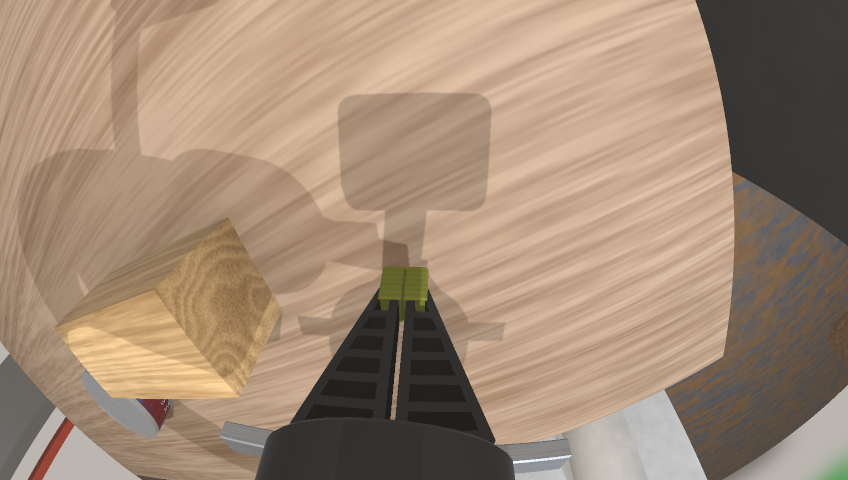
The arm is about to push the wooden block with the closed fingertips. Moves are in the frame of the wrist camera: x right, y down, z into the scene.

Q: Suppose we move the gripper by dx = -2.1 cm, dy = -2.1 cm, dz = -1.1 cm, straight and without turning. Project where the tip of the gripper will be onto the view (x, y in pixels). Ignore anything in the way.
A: [352, 227]

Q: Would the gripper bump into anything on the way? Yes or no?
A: No

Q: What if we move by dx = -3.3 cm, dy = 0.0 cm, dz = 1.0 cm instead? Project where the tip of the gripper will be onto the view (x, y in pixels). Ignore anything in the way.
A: [334, 275]

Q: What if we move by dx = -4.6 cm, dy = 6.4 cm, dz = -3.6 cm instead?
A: [282, 449]

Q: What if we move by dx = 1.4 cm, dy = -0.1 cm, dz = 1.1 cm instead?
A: [438, 273]

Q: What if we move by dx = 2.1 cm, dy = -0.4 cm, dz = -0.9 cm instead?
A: [459, 272]
